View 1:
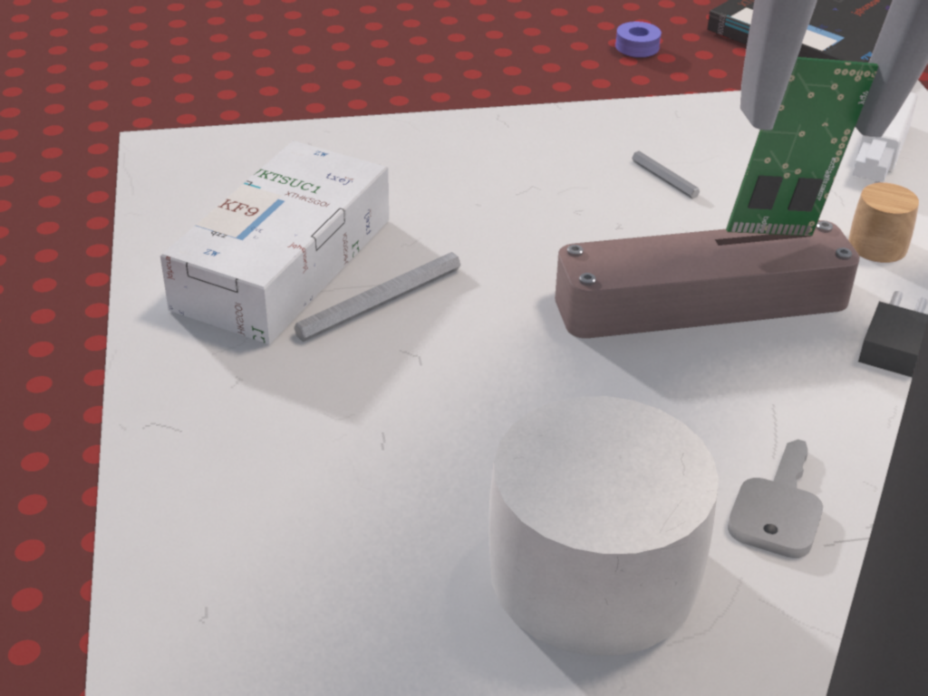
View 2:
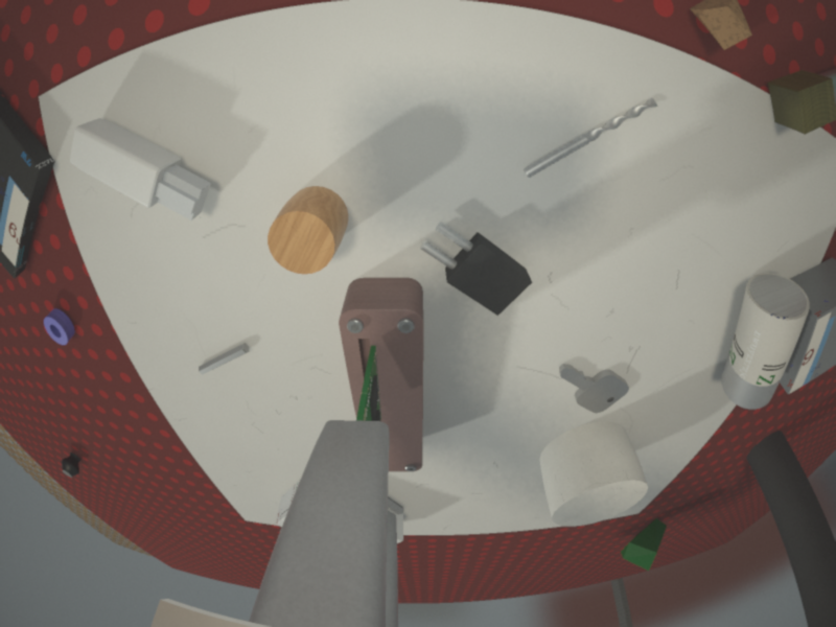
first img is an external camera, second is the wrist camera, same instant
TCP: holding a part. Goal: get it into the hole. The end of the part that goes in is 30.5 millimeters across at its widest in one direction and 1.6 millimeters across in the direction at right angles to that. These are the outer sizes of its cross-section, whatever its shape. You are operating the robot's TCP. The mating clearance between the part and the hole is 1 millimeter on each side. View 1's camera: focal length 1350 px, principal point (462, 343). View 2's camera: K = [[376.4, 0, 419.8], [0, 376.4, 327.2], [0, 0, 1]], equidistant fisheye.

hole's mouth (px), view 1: (763, 238)
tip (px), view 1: (769, 233)
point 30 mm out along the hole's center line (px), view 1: (778, 159)
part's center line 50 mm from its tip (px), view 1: (819, 95)
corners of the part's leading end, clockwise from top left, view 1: (725, 229), (810, 233), (812, 236), (727, 232)
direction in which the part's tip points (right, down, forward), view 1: [-0.17, 0.79, 0.60]
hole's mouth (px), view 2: (368, 374)
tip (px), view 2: (376, 382)
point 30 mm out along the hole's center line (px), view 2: (359, 446)
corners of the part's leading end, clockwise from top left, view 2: (370, 344), (375, 344), (381, 415), (377, 415)
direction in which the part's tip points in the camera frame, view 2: [0.00, -0.50, 0.87]
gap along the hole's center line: 4.1 mm
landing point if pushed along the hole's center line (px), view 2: (377, 374)
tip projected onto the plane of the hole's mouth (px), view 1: (767, 243)
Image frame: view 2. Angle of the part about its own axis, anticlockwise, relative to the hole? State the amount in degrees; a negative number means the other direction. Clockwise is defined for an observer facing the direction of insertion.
0
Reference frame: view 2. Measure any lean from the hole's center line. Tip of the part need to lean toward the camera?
Yes
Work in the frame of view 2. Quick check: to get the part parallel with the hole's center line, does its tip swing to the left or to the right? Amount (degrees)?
left, 2 degrees
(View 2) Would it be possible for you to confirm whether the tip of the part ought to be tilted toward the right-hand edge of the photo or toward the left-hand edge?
It ought to be tilted toward the left-hand edge.
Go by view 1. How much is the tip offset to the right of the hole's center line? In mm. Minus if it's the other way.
1.5
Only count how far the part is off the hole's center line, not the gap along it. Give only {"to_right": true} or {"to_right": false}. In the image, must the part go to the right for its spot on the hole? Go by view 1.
{"to_right": false}
